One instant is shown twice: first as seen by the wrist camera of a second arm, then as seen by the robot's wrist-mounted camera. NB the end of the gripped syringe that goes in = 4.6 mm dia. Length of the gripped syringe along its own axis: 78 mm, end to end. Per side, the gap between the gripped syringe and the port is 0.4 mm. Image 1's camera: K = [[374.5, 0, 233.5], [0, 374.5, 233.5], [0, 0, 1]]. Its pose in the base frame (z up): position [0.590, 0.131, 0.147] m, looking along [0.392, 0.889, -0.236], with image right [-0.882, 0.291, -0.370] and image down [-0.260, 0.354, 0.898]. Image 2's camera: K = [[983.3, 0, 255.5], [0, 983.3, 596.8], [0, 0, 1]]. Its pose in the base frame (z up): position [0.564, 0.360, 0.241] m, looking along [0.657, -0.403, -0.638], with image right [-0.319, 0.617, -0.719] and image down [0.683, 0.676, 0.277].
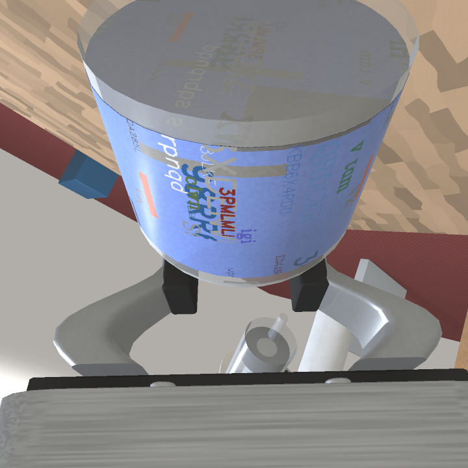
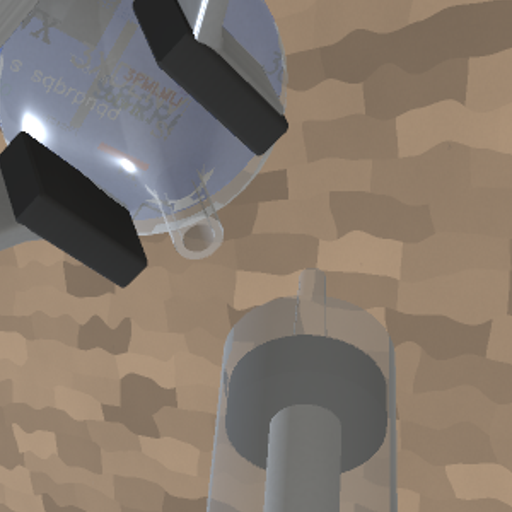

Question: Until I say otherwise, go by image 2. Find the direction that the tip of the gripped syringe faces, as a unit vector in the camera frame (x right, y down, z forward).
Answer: [0.06, -0.86, 0.51]
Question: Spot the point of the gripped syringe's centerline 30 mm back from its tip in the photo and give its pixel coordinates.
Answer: [304, 443]
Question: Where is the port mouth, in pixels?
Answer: [198, 238]
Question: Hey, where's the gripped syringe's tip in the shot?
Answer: [312, 277]
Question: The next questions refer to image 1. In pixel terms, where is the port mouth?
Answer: [241, 266]
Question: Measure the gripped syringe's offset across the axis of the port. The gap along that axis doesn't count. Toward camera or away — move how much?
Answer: 2.1 mm away from the camera.
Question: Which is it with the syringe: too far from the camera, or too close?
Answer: Too close to the camera, 2.1 mm.
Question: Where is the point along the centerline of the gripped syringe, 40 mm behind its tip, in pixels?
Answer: [254, 368]
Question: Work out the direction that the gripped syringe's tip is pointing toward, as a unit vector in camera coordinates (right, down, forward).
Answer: [0.25, -0.74, -0.63]
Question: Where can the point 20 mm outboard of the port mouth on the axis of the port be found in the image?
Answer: [240, 293]
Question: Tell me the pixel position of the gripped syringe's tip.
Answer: [283, 316]
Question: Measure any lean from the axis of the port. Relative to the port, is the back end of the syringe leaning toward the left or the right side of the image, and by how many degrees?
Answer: Toward the left side, 12 degrees
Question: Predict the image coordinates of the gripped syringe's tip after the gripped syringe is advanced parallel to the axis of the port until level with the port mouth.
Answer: [293, 279]
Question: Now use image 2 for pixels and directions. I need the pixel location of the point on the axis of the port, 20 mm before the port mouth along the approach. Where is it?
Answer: [230, 320]
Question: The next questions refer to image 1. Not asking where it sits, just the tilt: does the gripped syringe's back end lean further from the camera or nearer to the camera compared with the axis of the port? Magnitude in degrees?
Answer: Nearer, 16°
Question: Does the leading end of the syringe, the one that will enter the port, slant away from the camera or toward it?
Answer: away
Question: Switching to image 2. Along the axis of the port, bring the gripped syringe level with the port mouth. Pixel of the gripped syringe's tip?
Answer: [253, 148]
